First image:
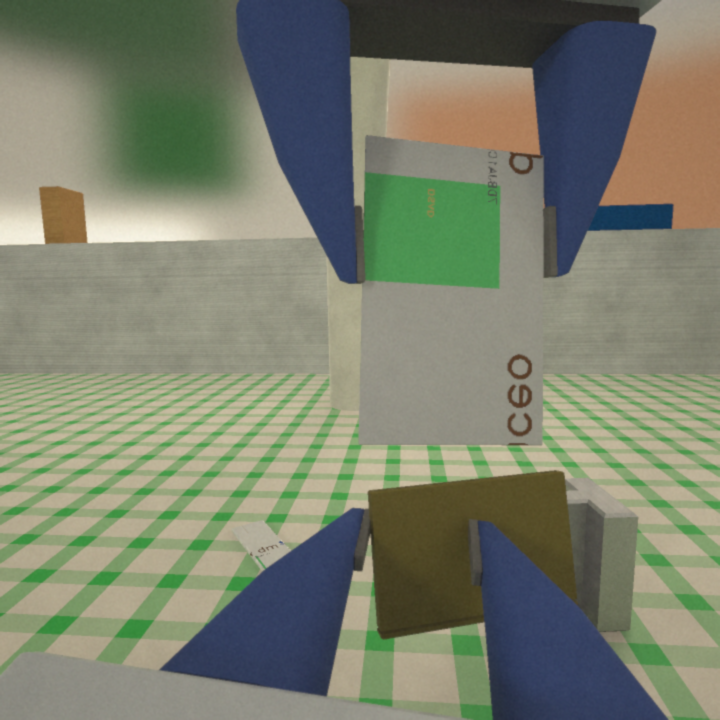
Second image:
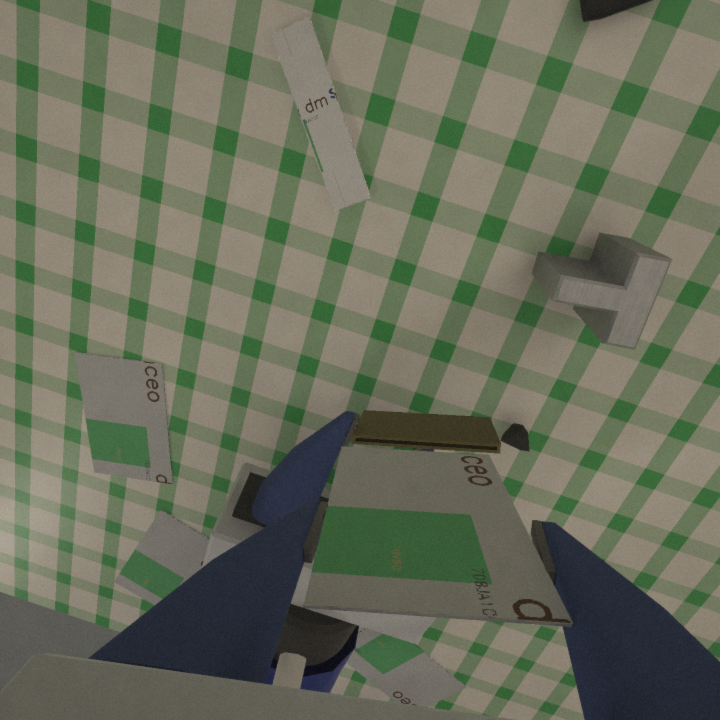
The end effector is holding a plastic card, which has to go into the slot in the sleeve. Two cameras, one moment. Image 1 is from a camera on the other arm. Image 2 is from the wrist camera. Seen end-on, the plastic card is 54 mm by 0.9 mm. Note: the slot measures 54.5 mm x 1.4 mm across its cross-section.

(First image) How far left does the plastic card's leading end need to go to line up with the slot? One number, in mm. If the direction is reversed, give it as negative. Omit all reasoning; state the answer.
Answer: -3

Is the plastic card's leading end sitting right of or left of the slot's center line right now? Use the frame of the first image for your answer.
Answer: Left

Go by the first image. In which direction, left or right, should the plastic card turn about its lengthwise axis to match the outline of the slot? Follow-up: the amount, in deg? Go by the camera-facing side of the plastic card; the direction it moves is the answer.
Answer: Right, 1°

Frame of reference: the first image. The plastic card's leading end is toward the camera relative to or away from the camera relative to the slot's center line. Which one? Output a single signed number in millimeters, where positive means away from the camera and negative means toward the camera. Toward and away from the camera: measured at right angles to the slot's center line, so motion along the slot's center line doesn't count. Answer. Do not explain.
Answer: -1

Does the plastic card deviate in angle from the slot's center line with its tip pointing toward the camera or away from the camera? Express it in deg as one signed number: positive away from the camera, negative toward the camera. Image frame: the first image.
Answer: 1

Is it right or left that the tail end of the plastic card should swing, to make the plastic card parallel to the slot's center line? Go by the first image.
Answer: Left

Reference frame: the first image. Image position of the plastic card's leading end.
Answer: (453, 445)

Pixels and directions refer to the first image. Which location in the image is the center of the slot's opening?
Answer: (468, 480)

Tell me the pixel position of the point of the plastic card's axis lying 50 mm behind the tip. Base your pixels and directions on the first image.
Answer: (455, 268)

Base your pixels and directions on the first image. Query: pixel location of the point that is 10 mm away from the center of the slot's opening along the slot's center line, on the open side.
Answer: (465, 444)

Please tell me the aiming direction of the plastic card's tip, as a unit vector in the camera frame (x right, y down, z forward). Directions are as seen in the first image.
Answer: [-0.02, 1.00, -0.05]

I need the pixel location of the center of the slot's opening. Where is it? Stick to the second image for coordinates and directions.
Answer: (424, 443)

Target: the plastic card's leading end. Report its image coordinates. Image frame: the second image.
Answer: (414, 451)

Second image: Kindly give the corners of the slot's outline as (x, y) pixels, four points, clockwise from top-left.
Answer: (357, 437), (494, 446), (494, 450), (357, 441)

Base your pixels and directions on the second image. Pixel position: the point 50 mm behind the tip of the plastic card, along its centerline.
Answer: (424, 522)

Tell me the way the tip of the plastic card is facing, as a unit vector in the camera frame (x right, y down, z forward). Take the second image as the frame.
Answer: [0.05, -0.21, 0.98]

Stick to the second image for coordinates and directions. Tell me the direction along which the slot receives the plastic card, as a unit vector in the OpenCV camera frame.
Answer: [0.14, -0.16, 0.98]

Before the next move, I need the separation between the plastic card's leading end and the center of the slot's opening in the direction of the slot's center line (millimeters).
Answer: 10 mm

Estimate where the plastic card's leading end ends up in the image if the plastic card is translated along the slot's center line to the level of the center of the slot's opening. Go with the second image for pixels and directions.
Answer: (415, 442)

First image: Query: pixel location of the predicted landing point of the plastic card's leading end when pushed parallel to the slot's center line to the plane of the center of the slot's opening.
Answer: (456, 481)
